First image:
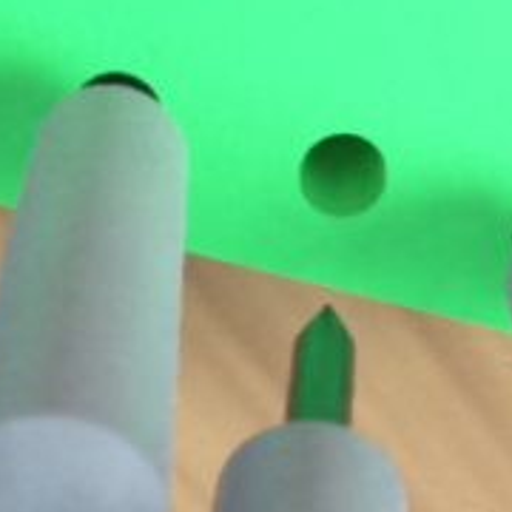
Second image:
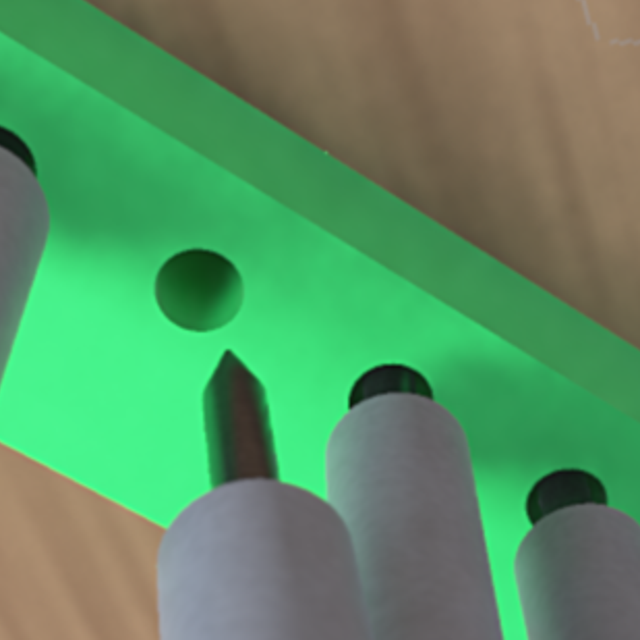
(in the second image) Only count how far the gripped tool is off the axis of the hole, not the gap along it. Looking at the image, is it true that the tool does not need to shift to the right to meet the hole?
Yes

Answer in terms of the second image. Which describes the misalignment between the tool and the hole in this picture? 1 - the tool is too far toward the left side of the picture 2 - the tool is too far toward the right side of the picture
2

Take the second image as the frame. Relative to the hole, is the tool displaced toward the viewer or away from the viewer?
Toward the viewer

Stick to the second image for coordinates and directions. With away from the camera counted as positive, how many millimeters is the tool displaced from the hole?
-3 mm

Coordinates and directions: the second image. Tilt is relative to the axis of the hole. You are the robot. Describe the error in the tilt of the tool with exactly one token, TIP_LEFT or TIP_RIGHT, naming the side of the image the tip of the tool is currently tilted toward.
TIP_LEFT

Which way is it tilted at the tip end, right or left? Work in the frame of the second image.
left

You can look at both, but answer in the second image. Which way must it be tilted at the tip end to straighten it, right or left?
right
